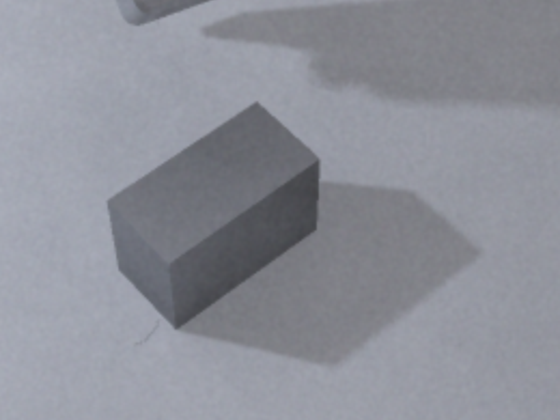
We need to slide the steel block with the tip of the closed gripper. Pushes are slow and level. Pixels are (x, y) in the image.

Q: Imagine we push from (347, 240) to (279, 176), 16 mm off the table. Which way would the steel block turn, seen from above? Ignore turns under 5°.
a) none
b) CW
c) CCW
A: c
